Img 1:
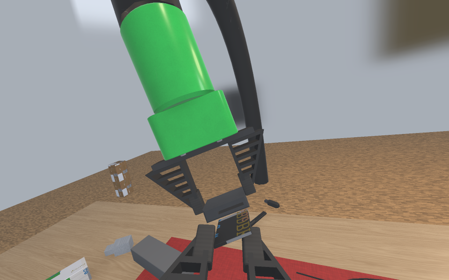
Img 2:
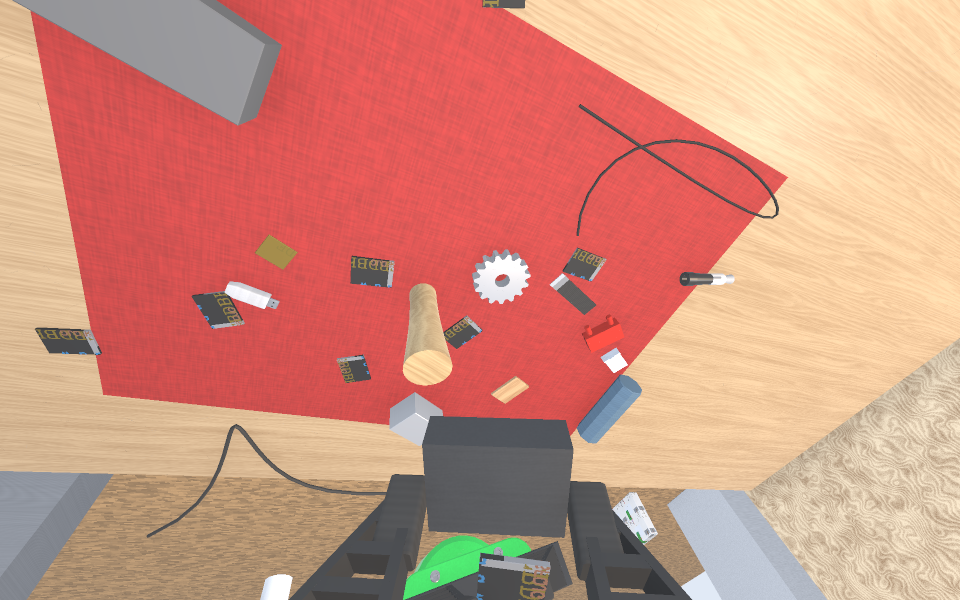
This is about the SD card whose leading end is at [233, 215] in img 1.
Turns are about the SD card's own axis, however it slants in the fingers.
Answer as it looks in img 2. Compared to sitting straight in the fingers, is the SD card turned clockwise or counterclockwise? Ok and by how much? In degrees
clockwise, 25 degrees
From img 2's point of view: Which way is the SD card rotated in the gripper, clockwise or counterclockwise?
clockwise
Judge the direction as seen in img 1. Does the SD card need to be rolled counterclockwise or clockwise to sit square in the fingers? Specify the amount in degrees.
clockwise, 25 degrees
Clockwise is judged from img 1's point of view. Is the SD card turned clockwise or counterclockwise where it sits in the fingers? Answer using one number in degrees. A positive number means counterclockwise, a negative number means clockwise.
25
